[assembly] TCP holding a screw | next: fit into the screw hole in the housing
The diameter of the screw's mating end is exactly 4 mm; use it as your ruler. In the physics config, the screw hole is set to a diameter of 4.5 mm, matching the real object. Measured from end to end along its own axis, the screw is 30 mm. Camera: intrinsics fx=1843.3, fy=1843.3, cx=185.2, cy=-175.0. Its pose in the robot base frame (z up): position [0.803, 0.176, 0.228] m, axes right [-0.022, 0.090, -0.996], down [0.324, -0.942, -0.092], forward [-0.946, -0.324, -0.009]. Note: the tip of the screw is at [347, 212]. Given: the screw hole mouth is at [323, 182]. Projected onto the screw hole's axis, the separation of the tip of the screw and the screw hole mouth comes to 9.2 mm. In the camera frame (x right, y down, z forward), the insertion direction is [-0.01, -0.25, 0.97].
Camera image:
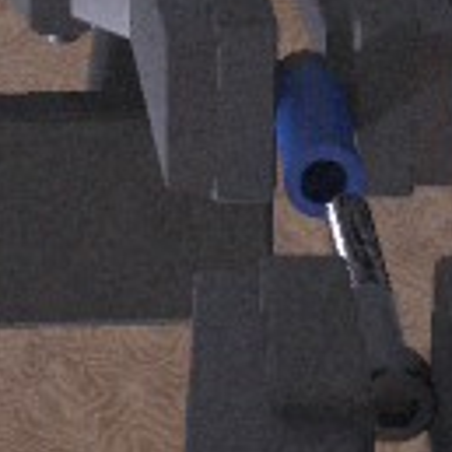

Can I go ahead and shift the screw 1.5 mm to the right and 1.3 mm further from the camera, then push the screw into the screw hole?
Not yet. That move goes the wrong way. Shift the screw 1.5 mm to the left and 1.3 mm further from the camera. Then guide it straight in.
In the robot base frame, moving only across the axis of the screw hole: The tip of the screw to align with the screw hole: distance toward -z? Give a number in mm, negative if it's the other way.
-1.1
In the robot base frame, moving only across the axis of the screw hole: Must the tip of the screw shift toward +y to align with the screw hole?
no
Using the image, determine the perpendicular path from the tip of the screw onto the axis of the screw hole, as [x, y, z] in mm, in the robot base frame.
[0.2, -1.6, 1.1]
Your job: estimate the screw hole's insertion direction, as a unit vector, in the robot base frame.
[-1.00, -0.08, 0.02]
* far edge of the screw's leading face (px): [351, 232]
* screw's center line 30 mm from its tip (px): [394, 404]
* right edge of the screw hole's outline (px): [348, 177]
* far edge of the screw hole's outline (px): [328, 204]
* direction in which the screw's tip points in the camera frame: [-0.02, -0.25, 0.97]
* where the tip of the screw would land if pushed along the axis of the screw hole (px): [337, 166]
